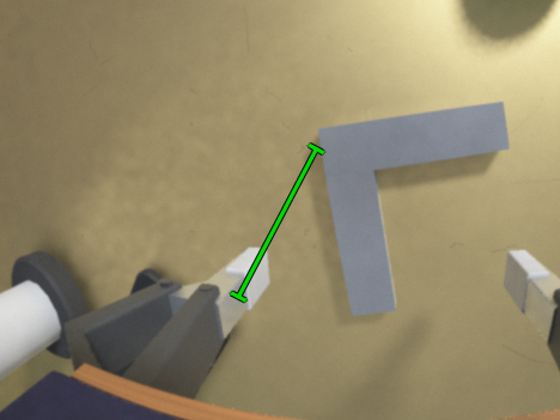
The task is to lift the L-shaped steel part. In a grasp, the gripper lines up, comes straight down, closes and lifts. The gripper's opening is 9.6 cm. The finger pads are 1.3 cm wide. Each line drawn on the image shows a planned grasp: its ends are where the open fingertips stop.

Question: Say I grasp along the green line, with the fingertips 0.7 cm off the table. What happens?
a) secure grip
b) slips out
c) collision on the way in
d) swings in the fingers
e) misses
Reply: c
